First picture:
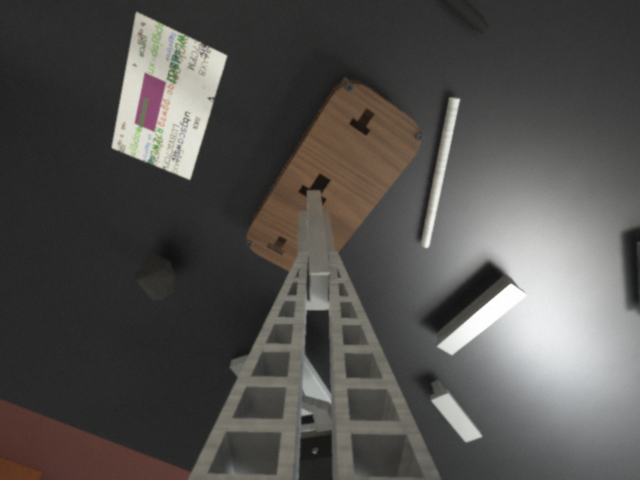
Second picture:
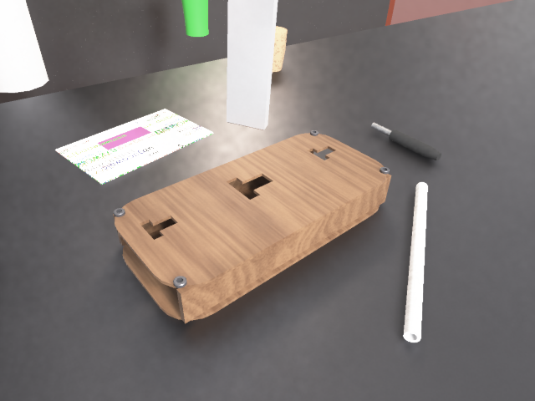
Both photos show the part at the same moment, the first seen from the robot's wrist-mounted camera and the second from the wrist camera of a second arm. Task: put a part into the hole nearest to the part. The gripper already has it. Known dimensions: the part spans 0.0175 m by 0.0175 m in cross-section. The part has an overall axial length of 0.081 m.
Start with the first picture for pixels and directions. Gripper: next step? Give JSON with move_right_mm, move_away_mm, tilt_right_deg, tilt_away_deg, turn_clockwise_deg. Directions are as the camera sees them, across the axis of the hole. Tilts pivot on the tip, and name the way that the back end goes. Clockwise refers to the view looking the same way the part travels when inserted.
{"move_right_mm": 2.1, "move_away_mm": 3.2, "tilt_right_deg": -3, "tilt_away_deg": 0, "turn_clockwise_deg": 32}
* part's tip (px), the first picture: [313, 204]
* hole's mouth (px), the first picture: [317, 188]
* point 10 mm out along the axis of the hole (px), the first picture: [317, 194]
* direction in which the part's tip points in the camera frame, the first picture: [-0.03, -0.49, 0.87]
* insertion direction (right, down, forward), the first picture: [0.02, -0.49, 0.87]
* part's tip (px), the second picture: [251, 118]
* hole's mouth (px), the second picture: [253, 183]
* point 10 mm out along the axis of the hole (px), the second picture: [253, 166]
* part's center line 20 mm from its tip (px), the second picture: [254, 75]
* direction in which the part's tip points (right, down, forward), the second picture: [-0.07, 0.78, 0.62]
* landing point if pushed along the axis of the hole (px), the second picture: [251, 179]
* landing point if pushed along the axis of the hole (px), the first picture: [314, 183]
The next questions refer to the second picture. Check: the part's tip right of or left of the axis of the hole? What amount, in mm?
1 mm left
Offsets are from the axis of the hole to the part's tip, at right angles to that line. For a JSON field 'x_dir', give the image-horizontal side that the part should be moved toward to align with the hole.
right
